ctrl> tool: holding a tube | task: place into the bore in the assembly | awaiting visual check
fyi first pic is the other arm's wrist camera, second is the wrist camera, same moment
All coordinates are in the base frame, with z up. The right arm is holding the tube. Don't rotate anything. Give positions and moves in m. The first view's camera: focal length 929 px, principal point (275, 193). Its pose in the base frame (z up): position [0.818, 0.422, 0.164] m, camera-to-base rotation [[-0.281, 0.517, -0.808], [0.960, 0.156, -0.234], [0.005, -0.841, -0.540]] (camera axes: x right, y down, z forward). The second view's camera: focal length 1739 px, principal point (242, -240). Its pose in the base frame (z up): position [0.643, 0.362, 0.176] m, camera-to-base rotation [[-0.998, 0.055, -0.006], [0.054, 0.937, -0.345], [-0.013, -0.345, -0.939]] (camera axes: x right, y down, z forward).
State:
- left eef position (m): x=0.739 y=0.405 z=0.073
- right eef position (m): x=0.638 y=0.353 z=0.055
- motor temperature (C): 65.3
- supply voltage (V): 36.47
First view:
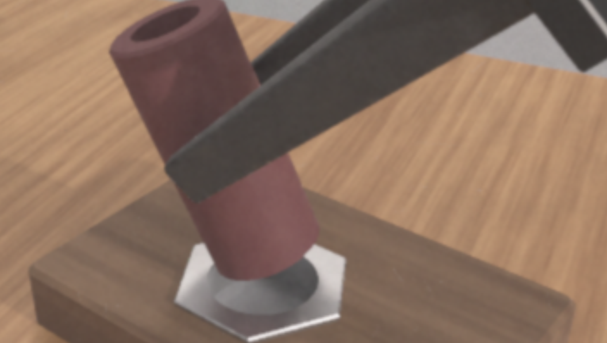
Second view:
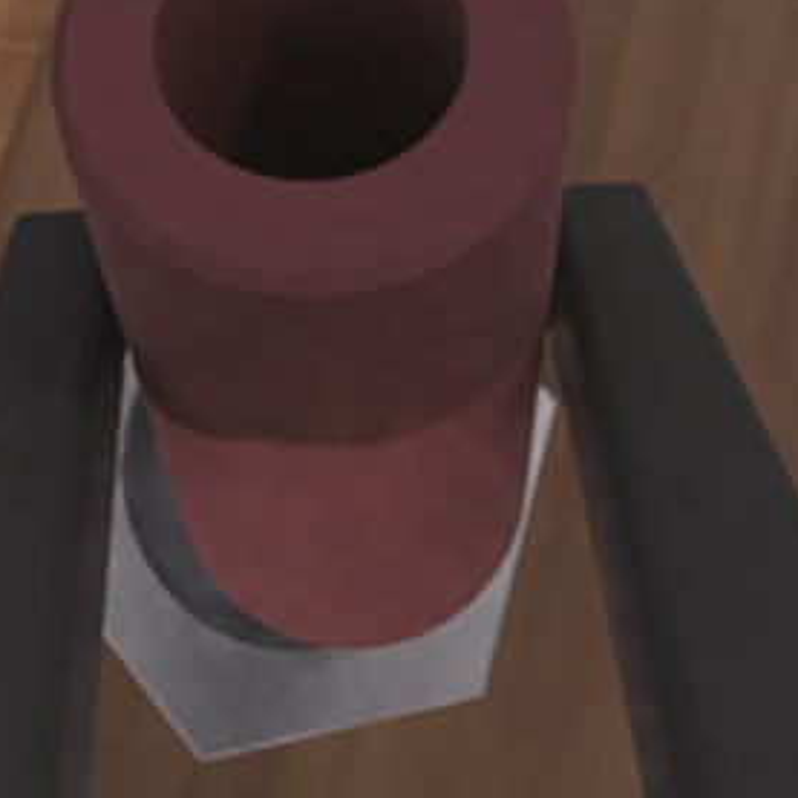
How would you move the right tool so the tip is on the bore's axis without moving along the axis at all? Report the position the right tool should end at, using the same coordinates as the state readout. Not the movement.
x=0.643 y=0.353 z=0.055
